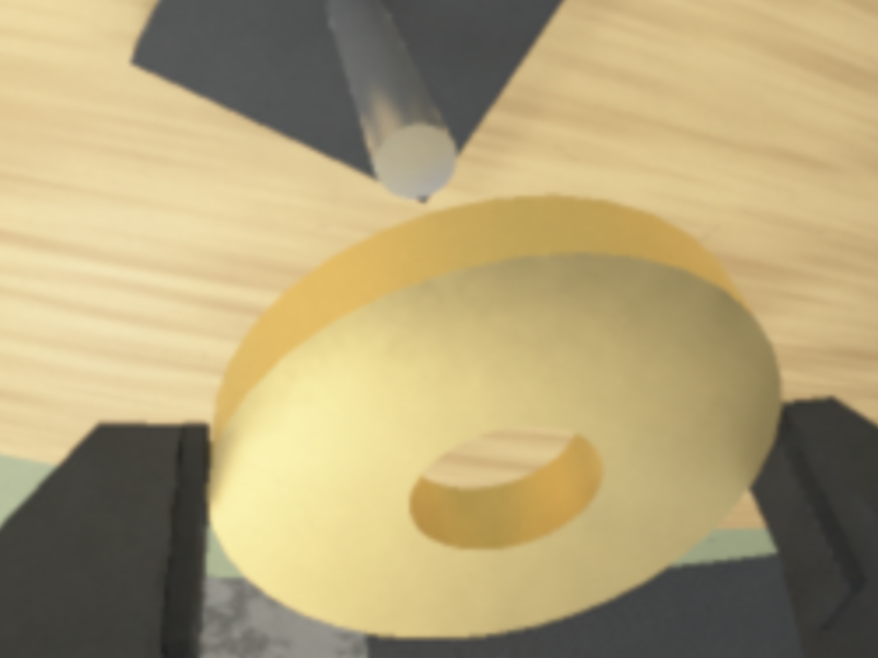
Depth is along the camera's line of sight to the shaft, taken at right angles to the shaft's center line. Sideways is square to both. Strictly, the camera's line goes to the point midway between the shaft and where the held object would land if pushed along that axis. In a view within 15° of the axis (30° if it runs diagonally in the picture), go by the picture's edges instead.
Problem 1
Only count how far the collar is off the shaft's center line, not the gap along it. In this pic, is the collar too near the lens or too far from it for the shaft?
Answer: Too far
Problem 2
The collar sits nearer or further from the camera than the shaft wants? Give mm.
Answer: Further, 5.8 mm.
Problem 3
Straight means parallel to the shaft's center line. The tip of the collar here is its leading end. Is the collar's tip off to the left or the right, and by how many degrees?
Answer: The right, 2.6°
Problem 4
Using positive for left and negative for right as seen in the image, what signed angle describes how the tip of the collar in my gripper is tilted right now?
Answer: -2.6°
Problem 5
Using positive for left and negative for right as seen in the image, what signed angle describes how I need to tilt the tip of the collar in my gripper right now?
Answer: 2.6°
